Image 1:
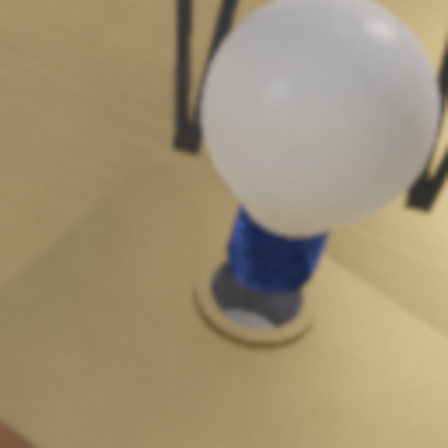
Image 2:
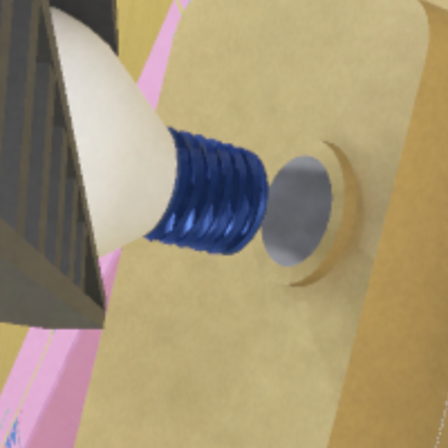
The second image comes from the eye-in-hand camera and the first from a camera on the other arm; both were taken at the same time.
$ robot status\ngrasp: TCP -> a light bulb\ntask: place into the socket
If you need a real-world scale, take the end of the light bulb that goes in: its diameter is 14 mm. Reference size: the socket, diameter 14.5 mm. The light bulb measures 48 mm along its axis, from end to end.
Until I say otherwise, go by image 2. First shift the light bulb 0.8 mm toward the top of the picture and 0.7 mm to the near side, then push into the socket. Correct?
Yes. It's already straight, so go ahead.
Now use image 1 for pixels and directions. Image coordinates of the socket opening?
x=257, y=291
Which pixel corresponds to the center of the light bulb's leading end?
x=270, y=261
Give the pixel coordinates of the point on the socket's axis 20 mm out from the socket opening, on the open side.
x=284, y=205
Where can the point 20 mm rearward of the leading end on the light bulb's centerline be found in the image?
x=299, y=171
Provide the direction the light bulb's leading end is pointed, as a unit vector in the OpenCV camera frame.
[-0.12, 0.62, 0.78]
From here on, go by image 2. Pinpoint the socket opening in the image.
x=295, y=210
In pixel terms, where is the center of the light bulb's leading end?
x=237, y=203
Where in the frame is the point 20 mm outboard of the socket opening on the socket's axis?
x=165, y=178
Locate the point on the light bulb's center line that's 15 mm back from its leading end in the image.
x=135, y=178
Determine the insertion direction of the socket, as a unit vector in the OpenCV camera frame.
[0.78, 0.16, 0.61]
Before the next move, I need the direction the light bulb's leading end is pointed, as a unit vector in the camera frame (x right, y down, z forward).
[0.77, 0.16, 0.62]
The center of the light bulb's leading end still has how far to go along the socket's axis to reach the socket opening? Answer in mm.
8.6 mm
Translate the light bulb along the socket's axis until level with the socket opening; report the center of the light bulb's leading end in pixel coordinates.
x=290, y=216
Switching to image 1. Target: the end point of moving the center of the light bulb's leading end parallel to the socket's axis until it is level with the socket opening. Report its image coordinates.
x=259, y=297
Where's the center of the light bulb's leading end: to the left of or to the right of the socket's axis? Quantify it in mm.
0.5 mm right
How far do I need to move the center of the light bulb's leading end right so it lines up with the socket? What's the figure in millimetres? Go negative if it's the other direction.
-0.5
